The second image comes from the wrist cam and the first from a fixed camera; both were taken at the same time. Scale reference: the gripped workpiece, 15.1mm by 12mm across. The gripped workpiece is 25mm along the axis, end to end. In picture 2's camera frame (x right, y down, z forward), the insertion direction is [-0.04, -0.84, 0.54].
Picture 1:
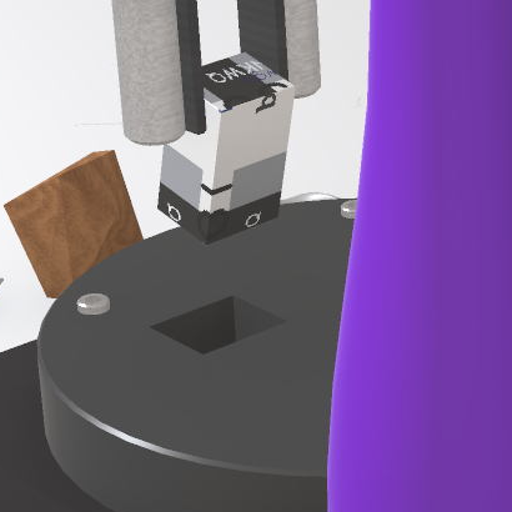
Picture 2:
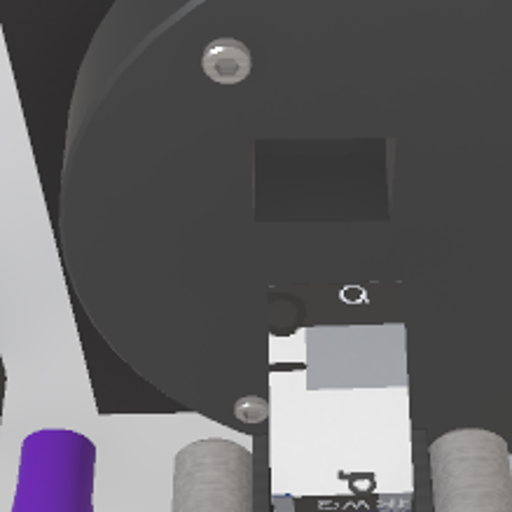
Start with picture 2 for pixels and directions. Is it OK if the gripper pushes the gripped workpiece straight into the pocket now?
Not yet. Tilt the gripped workpiece's back end 14.0 degrees nearer to the camera, pivoting on its tip. Turn it 2.3 degrees clockwise, as seen from its back end. Shift the gripped workpiece 1.0 mm to the left. Then push it straight in.
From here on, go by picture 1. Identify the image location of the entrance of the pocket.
[218, 324]
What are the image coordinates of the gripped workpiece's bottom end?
[217, 213]
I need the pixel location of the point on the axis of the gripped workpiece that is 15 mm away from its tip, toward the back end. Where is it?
[227, 134]
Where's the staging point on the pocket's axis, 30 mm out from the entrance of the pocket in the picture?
[207, 153]
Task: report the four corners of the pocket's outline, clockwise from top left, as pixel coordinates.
[148, 326], [233, 295], [288, 321], [203, 354]
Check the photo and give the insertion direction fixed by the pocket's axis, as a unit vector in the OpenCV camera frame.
[-0.01, 0.90, 0.44]
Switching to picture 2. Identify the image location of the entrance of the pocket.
[323, 181]
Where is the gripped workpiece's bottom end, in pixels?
[336, 305]
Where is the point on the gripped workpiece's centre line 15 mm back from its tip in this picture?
[340, 426]
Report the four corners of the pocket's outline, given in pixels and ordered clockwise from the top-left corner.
[250, 139], [396, 138], [390, 221], [255, 222]
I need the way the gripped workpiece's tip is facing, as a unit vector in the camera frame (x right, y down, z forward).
[-0.03, -0.95, 0.32]
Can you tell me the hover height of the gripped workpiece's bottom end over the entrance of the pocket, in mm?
19.4
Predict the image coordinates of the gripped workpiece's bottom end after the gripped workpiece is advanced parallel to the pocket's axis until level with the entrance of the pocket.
[331, 183]
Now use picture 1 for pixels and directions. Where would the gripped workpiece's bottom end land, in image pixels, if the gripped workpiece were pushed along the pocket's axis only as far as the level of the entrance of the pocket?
[224, 322]
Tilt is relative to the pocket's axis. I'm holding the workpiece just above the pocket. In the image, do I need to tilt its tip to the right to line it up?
Yes
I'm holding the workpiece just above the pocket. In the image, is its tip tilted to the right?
No
